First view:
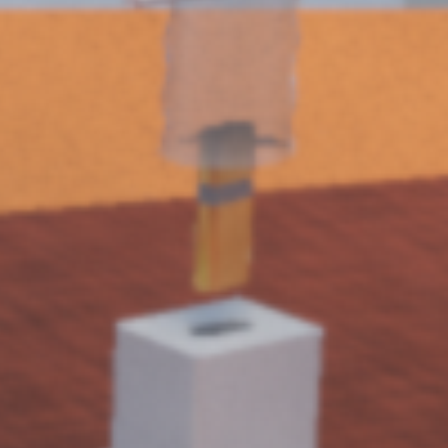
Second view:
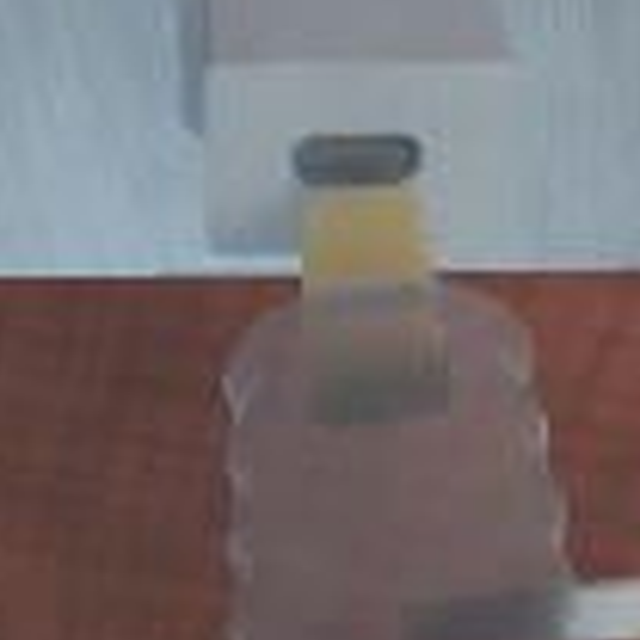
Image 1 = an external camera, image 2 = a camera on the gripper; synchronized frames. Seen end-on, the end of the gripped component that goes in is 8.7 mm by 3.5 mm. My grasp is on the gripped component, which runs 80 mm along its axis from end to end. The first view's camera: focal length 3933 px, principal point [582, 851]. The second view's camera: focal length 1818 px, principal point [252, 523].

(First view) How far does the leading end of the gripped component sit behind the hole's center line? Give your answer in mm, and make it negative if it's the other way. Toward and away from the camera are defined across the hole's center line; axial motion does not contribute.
0.2
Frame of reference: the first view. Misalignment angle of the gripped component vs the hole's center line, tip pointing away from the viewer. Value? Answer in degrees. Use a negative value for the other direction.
0
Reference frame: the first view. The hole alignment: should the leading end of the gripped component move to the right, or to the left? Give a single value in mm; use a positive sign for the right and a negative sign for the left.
0.0
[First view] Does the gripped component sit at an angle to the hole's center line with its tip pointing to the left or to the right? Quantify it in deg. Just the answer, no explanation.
0°
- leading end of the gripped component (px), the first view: [221, 283]
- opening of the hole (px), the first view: [219, 326]
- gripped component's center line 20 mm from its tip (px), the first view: [228, 127]
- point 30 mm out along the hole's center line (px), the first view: [229, 92]
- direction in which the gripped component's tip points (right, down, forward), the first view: [-0.08, 0.91, 0.41]
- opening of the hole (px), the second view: [356, 162]
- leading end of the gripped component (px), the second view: [360, 210]
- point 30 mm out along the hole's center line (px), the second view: [389, 450]
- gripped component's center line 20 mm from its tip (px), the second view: [381, 402]
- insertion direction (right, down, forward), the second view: [-0.02, -0.71, 0.70]
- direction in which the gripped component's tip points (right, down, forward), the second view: [-0.02, -0.71, 0.70]
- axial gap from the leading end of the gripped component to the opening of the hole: 5.6 mm
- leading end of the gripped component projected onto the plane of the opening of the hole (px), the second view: [355, 164]
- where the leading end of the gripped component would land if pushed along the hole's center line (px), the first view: [219, 326]
